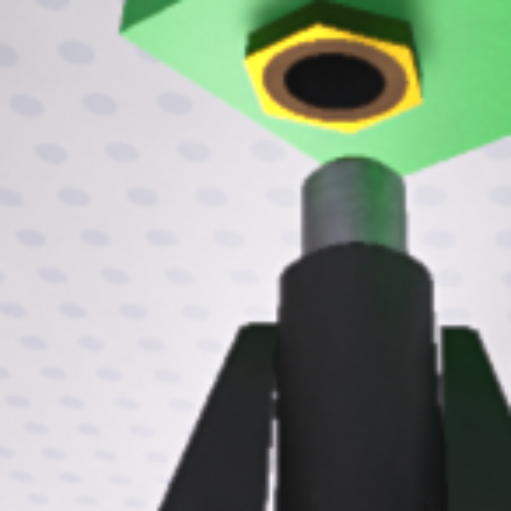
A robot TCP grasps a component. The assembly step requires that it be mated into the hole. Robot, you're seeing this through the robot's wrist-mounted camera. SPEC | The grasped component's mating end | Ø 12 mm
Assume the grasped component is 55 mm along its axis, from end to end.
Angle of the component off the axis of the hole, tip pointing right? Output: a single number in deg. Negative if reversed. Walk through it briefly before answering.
Tip at (353, 175)
30 mm back along its center line: (358, 423)
If it were straight, that would be at (342, 426)
The difference has a component of 15.0 px right
At about 9.73 px/mm, that's 15.0 / 9.73 = 1.5 mm
Its back end leans asin(1.5 / 30) = 3° that way, so its tip points left
Answer: -3

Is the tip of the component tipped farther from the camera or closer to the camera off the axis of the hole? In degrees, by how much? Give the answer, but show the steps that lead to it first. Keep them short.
If it were straight, the component would be seen about 59° from end-on
It's seen about 58° from end-on
Its back end leans 59 - 58 = 1° closer to the camera, so its tip points farther from the camera
Answer: Farther, 1°

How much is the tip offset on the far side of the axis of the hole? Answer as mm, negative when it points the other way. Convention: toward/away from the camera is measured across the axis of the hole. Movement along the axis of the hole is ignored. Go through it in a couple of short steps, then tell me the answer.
Tip at (353, 175), hole at (334, 82)
Gap along the axis ≈ 10.5 mm
Pushed straight in, it lands at (356, 99)
Its miss has a component of 16.4 px farther from the camera
Scale that way ≈ 4.72 px/mm
Offset = 16.4 / 4.72 = 3.5 mm
Answer: 3.5

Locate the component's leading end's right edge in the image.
(389, 175)

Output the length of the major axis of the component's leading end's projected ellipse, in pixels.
72 px

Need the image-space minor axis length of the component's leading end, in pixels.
39 px

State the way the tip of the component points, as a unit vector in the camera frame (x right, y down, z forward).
[-0.02, -0.79, 0.62]

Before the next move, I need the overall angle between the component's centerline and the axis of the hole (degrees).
3°

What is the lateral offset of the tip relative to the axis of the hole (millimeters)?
4.4 mm
